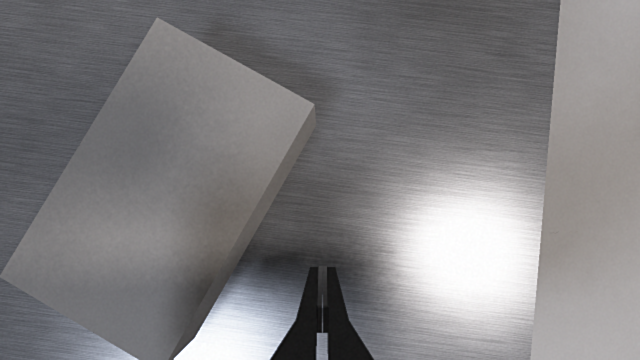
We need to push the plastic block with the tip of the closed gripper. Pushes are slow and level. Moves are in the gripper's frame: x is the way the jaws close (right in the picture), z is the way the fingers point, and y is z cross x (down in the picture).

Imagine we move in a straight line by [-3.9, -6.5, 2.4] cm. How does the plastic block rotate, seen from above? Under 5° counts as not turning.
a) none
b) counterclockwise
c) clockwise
b

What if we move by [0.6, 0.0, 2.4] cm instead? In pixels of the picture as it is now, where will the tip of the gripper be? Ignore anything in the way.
[338, 248]
